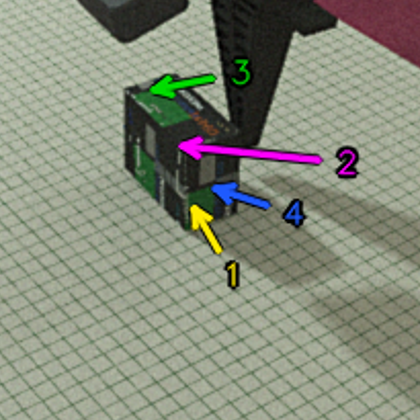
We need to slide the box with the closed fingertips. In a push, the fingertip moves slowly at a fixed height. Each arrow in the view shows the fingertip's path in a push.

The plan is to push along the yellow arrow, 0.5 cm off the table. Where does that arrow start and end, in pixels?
From [218, 250] to [194, 208]

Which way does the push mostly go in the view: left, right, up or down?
up

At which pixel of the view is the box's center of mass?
[180, 150]

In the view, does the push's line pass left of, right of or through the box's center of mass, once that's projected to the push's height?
Through it

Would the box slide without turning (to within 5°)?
Yes.
